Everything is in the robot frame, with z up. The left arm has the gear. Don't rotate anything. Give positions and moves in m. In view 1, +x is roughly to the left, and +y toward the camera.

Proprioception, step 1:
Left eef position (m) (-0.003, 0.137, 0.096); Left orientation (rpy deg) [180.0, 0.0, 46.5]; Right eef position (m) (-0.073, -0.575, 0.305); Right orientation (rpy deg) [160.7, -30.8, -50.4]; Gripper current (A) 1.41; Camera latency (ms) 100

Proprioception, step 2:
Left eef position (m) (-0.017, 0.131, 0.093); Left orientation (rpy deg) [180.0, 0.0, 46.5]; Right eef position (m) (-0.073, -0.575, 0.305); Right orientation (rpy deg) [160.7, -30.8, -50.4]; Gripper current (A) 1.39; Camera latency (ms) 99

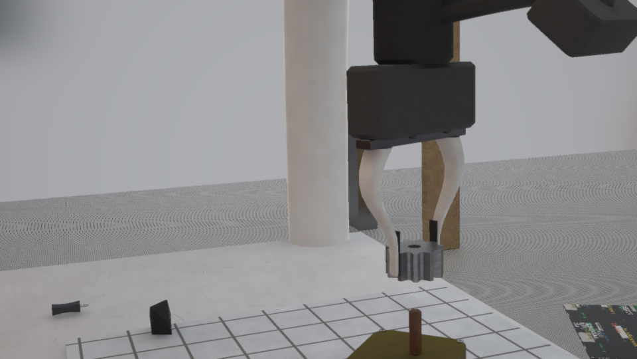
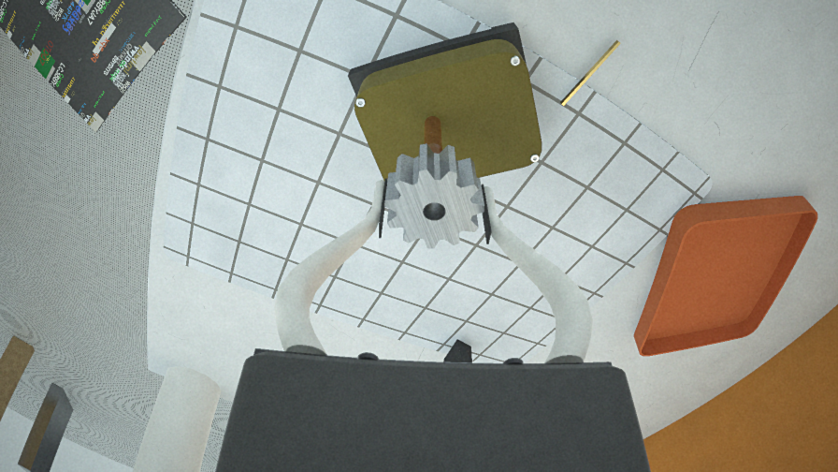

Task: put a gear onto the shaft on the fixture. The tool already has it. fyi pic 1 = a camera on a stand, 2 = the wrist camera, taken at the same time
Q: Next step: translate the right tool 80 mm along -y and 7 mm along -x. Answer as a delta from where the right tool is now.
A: (-0.007, -0.080, 0.000)
